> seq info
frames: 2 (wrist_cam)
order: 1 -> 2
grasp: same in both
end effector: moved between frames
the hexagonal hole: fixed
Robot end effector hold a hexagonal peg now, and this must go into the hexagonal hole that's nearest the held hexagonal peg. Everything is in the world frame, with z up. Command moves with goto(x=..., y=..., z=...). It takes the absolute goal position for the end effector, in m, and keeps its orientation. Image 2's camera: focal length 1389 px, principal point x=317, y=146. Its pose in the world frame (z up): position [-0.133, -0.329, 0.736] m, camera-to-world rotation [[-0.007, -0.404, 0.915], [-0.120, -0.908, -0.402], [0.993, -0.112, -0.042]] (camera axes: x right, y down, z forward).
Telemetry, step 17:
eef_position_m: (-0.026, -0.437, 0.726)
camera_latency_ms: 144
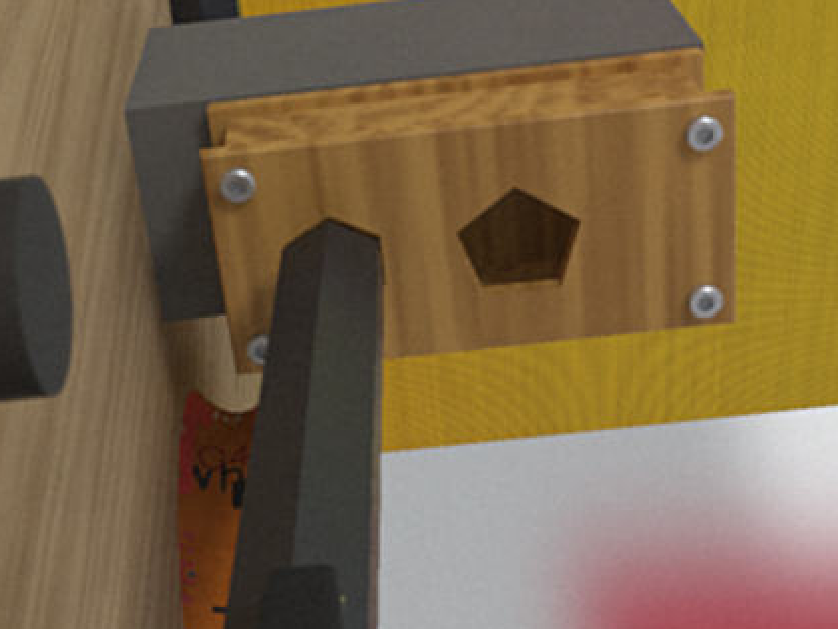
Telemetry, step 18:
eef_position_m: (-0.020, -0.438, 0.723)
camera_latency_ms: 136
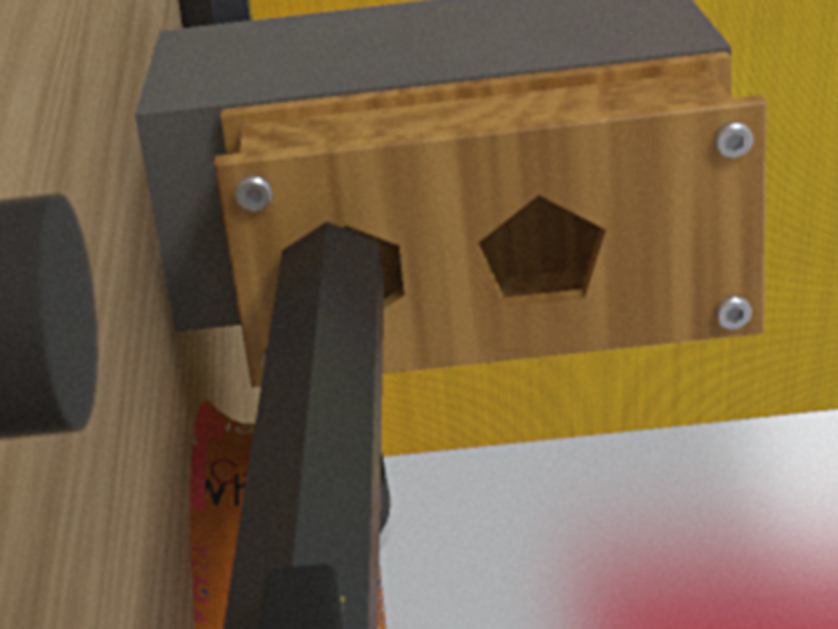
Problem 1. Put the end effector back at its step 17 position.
goto(x=-0.026, y=-0.437, z=0.726)
